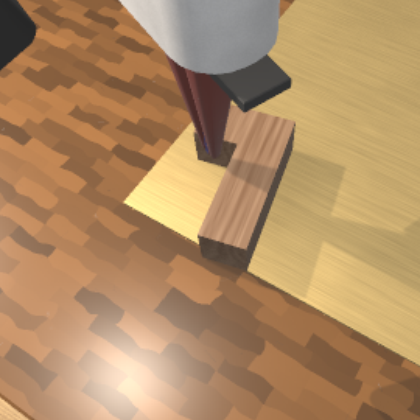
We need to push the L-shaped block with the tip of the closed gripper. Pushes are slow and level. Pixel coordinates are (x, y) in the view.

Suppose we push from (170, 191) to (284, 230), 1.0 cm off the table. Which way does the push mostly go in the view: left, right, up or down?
right

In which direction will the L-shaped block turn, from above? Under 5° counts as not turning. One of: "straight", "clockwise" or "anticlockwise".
anticlockwise
